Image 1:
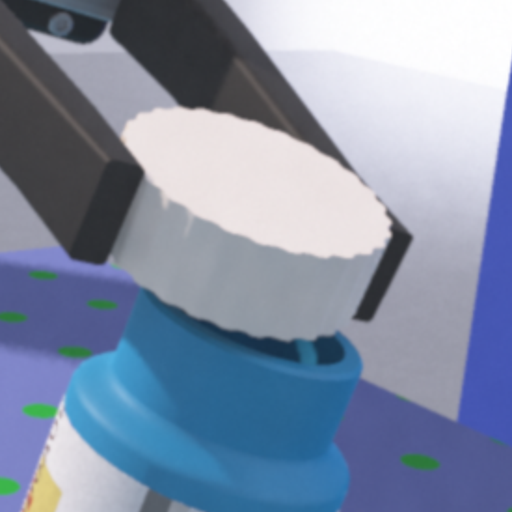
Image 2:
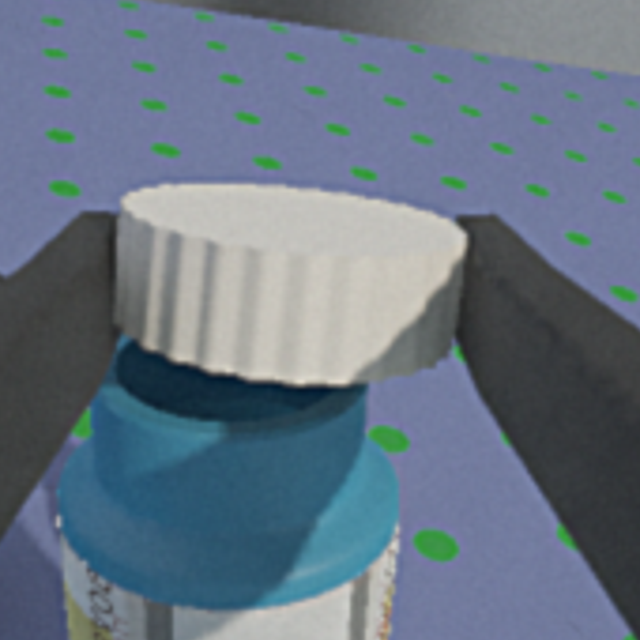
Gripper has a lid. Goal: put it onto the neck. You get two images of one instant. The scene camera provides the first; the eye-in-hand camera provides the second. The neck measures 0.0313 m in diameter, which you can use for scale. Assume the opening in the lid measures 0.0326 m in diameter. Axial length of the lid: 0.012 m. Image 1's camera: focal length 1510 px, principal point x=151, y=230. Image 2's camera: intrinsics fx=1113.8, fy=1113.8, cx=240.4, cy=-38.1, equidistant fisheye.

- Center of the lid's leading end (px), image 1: x=225, y=257
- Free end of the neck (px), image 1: x=254, y=318
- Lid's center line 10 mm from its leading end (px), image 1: x=252, y=192
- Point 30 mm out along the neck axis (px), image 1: x=339, y=109
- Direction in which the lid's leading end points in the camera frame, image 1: [-0.32, 0.84, 0.44]
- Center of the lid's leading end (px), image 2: x=282, y=326
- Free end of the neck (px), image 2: x=228, y=364
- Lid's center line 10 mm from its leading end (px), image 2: x=292, y=236
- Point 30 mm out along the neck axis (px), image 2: x=229, y=107
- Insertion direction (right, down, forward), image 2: [0.00, 0.99, 0.13]
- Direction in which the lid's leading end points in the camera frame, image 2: [-0.10, 0.99, -0.04]
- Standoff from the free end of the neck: 6.4 mm
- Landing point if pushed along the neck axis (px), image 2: x=281, y=378
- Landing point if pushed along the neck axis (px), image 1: x=208, y=301
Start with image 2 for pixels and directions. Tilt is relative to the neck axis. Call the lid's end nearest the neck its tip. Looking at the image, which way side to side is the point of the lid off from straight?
Left
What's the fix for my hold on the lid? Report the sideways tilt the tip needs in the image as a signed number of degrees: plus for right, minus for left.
5.2°
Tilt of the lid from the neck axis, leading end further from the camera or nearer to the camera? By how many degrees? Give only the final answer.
9.6 degrees nearer
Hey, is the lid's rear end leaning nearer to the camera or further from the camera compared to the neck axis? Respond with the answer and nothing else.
Further
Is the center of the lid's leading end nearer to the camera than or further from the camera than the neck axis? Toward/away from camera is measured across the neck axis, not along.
Nearer
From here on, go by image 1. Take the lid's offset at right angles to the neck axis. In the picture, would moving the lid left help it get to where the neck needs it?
No
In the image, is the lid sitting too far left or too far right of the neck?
Left
